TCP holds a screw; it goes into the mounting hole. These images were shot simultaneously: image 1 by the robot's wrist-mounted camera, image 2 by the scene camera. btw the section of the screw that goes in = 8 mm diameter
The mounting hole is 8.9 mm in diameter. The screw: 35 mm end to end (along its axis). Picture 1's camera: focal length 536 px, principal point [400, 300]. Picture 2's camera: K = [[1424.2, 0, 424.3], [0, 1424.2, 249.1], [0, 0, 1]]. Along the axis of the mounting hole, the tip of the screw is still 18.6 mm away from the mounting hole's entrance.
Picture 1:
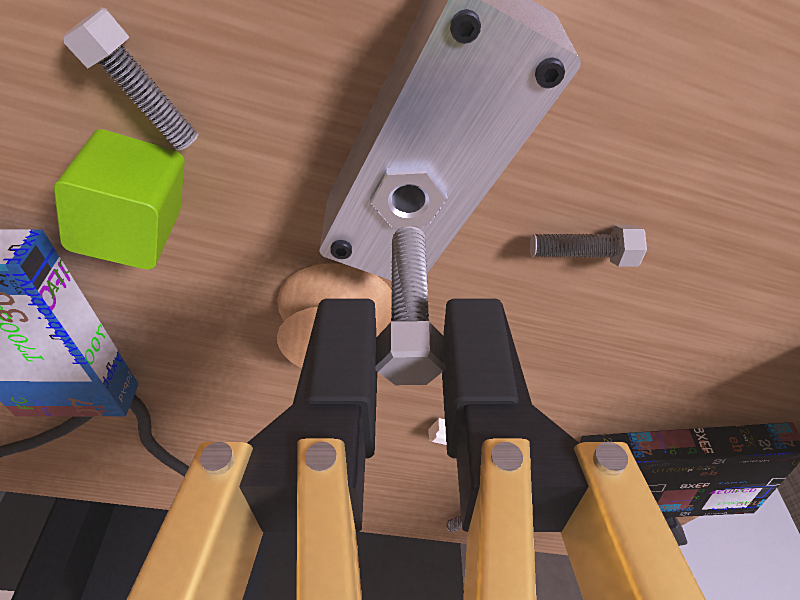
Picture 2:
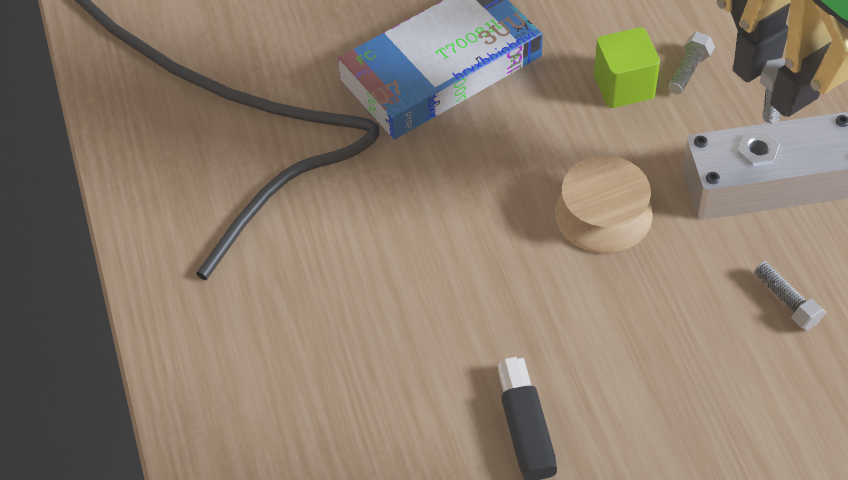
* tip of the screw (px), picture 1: [409, 237]
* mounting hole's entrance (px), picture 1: [408, 201]
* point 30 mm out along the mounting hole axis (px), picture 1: [410, 283]
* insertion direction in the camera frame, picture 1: [0.00, -0.73, 0.68]
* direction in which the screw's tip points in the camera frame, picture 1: [0.00, -0.80, 0.60]
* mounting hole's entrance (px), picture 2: [758, 146]
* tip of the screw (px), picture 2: [771, 117]
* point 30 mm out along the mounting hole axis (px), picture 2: [769, 104]
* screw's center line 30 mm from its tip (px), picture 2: [776, 76]
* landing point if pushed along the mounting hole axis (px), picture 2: [764, 142]
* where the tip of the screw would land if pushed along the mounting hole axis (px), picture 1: [408, 190]
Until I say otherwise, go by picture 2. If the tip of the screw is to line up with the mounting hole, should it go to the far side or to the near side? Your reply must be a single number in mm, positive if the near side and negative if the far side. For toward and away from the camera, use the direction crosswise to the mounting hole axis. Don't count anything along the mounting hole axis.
+3.0
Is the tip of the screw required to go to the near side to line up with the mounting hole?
yes
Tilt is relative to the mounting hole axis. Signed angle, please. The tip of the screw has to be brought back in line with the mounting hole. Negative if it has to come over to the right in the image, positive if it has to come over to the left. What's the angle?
4°
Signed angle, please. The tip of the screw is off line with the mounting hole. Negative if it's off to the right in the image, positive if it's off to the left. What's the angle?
-4°
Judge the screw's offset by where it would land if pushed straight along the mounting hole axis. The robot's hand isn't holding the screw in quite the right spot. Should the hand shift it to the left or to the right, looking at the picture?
It should shift it to the left.
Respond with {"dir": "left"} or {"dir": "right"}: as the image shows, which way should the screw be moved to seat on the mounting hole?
{"dir": "left"}
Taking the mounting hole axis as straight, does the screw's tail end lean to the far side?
no
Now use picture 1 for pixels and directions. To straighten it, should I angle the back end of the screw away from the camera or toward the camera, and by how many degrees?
Toward the camera, 6 degrees
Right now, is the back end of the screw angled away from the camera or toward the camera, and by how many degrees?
Away from the camera, 6 degrees
